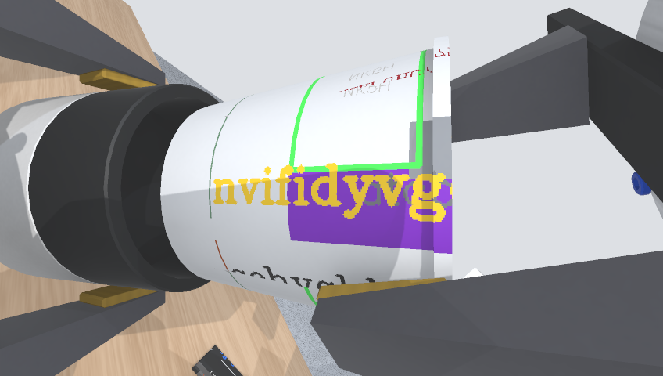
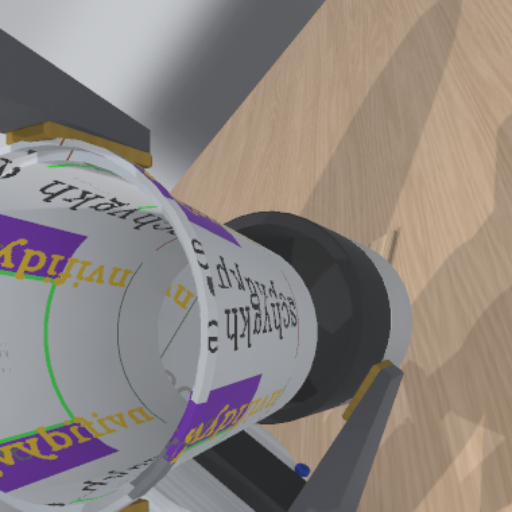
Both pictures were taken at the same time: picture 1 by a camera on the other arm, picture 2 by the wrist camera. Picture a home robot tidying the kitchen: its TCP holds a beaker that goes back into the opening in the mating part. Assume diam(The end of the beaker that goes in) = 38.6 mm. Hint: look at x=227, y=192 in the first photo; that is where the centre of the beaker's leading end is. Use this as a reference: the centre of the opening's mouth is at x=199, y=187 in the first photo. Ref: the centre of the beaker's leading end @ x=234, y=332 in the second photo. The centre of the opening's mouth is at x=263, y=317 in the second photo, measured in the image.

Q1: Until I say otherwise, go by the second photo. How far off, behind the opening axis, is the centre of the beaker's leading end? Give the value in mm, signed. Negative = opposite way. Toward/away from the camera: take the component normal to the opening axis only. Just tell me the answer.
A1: 1.0
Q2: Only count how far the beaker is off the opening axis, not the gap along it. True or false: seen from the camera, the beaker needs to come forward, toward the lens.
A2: True
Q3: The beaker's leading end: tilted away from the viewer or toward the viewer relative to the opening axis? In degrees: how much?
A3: 1 deg toward
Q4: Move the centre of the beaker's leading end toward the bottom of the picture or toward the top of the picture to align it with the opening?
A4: up
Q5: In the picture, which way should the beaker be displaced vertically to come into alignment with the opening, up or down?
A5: Up
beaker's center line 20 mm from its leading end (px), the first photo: x=309, y=192
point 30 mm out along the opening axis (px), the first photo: x=313, y=187
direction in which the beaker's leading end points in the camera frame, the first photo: [-0.95, 0.01, 0.31]
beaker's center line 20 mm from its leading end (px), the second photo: x=171, y=332
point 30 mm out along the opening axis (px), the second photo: x=181, y=311
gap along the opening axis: 10.6 mm
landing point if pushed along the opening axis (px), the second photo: x=259, y=332
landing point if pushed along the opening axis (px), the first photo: x=189, y=192
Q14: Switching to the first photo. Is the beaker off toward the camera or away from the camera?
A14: toward the camera
